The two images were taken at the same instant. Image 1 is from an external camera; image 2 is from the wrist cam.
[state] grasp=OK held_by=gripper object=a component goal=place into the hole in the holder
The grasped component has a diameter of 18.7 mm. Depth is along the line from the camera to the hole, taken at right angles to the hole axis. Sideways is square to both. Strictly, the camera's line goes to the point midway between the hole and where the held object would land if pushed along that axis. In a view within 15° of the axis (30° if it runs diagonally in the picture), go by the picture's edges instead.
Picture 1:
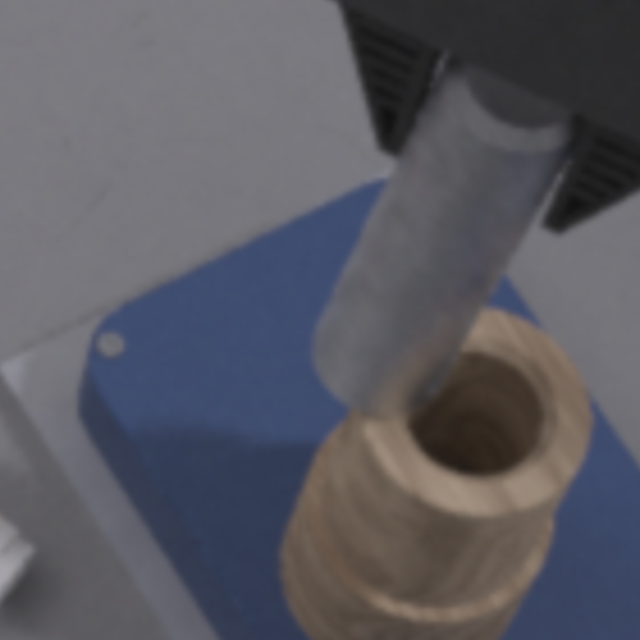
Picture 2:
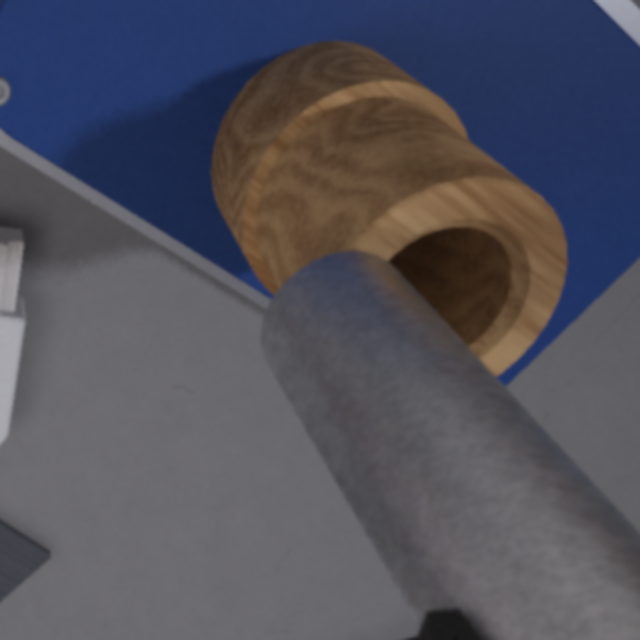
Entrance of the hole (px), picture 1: [476, 408]
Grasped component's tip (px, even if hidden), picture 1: [376, 358]
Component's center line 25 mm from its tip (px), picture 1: [417, 281]
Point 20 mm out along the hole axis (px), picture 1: [505, 345]
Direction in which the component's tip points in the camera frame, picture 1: [-0.05, 0.36, 0.93]
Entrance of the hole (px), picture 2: [441, 305]
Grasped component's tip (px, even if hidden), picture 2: [327, 315]
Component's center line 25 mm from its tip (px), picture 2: [407, 424]
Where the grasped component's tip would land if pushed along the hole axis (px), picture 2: [325, 312]
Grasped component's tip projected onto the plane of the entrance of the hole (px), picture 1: [375, 361]
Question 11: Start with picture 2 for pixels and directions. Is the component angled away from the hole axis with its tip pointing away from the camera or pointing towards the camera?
Towards
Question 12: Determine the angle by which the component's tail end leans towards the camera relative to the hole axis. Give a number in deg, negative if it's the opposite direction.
-2
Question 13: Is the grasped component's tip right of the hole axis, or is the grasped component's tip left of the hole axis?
Left
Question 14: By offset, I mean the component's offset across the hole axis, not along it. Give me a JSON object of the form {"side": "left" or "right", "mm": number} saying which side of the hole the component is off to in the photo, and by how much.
{"side": "left", "mm": 11.3}
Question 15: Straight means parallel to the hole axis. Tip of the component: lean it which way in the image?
Right
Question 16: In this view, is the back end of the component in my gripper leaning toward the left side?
No
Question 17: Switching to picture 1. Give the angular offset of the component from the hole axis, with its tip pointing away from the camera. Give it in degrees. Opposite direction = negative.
0
